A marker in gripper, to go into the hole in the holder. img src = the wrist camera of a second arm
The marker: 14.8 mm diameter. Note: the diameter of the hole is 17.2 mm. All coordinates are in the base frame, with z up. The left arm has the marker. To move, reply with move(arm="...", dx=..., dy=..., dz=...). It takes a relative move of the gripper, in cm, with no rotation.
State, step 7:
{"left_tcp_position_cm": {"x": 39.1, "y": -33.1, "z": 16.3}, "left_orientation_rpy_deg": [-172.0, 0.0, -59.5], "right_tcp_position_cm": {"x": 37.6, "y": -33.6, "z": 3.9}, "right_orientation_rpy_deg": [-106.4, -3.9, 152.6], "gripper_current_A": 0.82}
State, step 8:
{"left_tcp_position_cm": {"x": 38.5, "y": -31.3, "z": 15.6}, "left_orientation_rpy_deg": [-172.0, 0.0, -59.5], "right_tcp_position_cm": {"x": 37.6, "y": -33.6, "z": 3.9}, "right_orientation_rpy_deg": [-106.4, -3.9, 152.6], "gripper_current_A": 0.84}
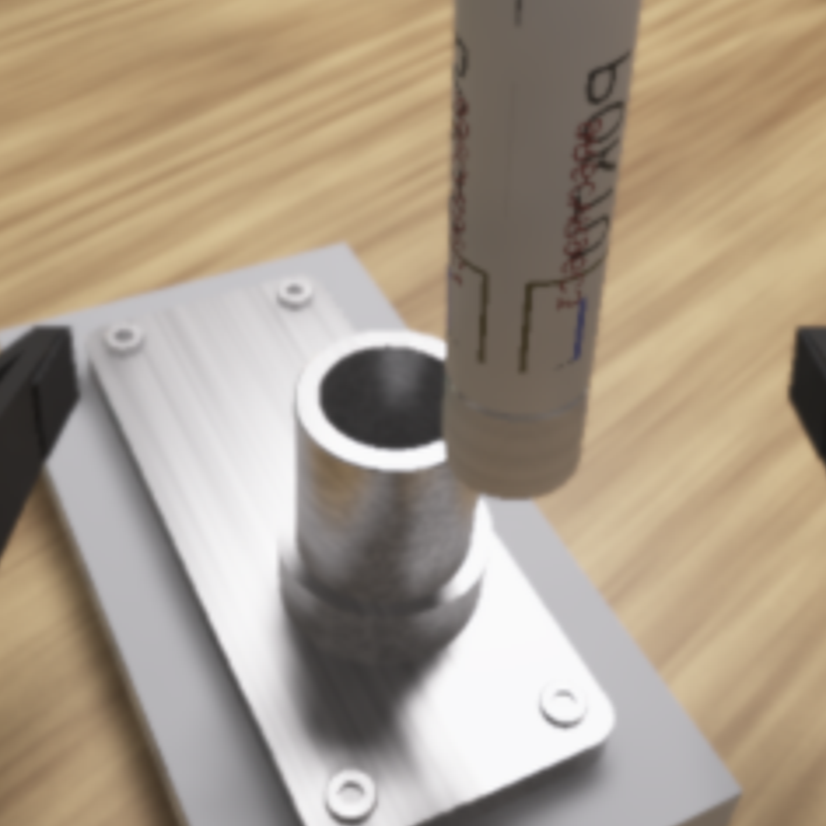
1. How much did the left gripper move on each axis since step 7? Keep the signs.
{"x": -0.6, "y": 1.8, "z": -0.7}

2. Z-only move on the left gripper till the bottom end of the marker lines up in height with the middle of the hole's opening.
move(arm="left", dx=0.0, dy=0.0, dz=-0.1)

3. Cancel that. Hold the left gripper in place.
move(arm="left", dx=0.0, dy=0.0, dz=0.0)

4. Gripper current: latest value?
0.84 A
